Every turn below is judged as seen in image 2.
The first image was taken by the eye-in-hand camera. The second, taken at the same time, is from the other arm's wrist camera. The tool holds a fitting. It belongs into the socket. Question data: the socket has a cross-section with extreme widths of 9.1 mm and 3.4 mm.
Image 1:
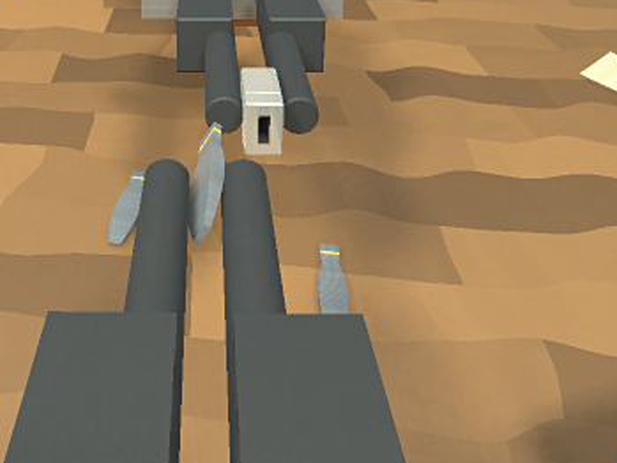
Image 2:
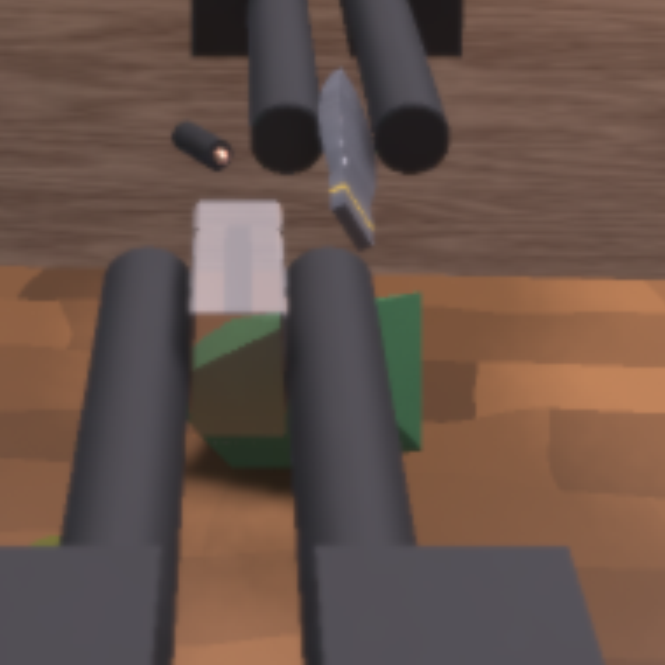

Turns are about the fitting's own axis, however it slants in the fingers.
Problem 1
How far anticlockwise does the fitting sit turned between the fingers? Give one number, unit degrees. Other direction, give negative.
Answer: 30.8

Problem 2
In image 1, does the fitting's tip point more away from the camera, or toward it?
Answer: away

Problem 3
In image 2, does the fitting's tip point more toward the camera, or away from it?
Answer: toward

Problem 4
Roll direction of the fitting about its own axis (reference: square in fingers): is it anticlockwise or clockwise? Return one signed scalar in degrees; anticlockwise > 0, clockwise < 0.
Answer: 30.8
